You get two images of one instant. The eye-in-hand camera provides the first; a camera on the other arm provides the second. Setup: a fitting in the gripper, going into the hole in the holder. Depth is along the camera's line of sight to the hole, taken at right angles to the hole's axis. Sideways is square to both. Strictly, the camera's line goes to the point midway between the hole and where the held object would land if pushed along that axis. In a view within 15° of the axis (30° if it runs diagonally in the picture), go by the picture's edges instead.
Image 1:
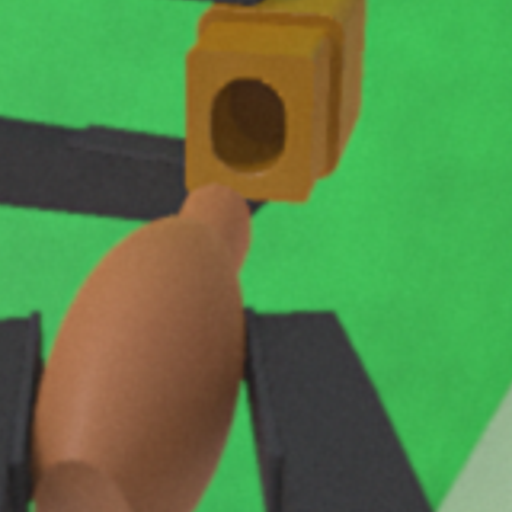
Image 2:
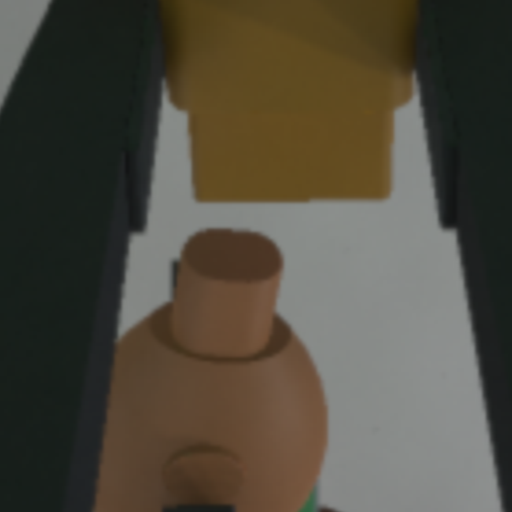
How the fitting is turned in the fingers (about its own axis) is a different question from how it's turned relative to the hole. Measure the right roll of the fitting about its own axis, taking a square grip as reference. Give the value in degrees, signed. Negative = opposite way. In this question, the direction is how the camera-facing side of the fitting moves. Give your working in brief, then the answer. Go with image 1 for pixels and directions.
Across its leading end, its midline runs from (187, 219) to (250, 226)
Square in the fingers, that would run from (187, 218) to (249, 227)
So it's rolled about 2° left
So: -2

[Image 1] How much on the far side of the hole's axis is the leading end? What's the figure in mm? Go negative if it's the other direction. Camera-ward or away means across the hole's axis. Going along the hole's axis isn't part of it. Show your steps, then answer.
Image 1: leading end at (218, 223), hole at (247, 127)
Image 2: leading end at (233, 254), hole at (291, 144)
Let g be the gap along the axis, d the offset away from image 1's camera, and s the offset to the right in image 1
s ≈ 2.5 mm
In image 1 it looks 9.8 mm out along the axis: 0.39 g + 0.92 d - 0.02 s = 9.8
In image 2 it looks 10.0 mm out along the axis: 0.73 g + 0.32 d - 0.6 s = 10.0
Solving: g = 13.6 mm, d = 4.9 mm
So: 4.9

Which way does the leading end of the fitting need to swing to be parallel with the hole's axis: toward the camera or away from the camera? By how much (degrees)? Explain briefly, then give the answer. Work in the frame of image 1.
If it were straight, the fitting would be seen about 27° from end-on
It's seen about 35° from end-on
Its back end leans 35 - 27 = 8° away from the camera, so its leading end points toward the camera
So: 8° away

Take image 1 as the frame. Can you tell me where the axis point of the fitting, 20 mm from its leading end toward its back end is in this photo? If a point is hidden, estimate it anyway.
(167, 338)

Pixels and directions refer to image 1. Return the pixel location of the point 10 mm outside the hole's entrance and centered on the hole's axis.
(227, 159)

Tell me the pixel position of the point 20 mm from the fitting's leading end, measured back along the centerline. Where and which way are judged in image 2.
(209, 394)

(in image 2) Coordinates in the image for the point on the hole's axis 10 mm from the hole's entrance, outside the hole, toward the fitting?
(292, 225)

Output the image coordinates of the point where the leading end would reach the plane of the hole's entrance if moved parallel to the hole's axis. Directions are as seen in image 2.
(227, 146)

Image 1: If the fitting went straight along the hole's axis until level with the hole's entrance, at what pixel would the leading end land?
(246, 175)

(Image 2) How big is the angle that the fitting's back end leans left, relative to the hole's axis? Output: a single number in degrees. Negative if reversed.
9

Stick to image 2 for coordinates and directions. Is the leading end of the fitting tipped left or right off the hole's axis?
right
